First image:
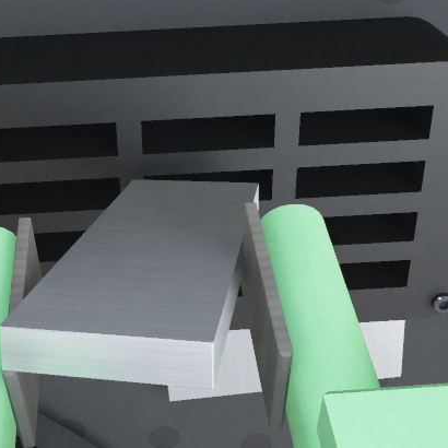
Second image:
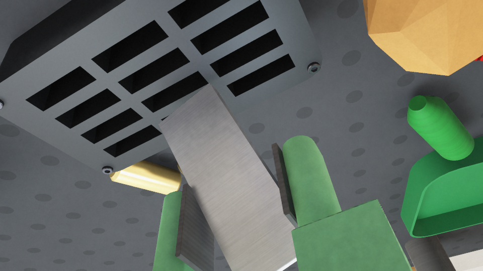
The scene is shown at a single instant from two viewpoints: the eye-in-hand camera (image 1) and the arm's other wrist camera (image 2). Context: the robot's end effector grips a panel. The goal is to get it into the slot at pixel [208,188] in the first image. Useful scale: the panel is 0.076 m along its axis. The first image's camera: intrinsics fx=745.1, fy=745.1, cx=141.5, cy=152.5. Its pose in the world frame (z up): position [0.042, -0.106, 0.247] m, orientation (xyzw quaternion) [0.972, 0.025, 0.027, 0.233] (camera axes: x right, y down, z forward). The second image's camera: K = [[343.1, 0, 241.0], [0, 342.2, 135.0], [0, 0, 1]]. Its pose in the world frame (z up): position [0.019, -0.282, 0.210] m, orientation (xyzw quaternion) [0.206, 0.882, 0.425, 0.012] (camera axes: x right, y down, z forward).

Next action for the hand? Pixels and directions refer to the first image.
Swing the panel's rear end 12 deg right and 17 deg farther from the camera, pivoting on its tip. Move the panel 3.3 mm right and 4.0 mm farther from the camera. Then guide it straight in.
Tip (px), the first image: (195, 194)
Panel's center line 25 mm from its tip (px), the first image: (175, 230)
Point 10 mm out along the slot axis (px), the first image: (213, 210)
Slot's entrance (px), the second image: (174, 92)
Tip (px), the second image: (187, 106)
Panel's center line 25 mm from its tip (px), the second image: (212, 150)
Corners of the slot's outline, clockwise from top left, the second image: (140, 102), (198, 70), (208, 83), (153, 112)
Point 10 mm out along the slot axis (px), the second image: (175, 108)
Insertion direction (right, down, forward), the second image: [-0.15, -0.75, 0.64]
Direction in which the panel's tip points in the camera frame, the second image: [-0.48, -0.73, 0.49]
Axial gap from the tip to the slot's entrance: 8.3 mm
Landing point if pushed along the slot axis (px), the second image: (186, 93)
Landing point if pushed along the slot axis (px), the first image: (191, 176)
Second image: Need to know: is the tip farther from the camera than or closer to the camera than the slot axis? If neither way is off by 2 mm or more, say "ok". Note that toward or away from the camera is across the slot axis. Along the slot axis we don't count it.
ok
